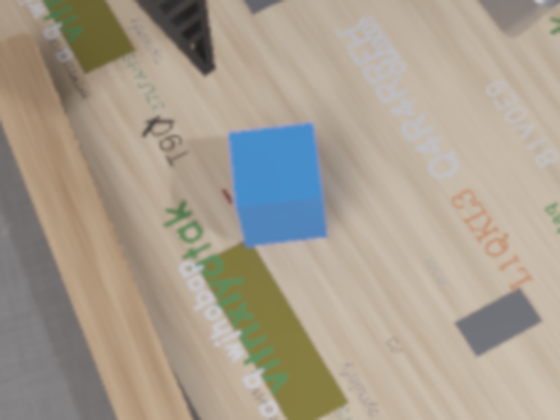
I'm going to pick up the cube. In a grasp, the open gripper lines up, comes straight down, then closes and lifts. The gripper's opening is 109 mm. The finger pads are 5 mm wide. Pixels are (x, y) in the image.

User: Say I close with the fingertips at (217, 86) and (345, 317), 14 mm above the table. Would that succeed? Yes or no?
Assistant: Yes
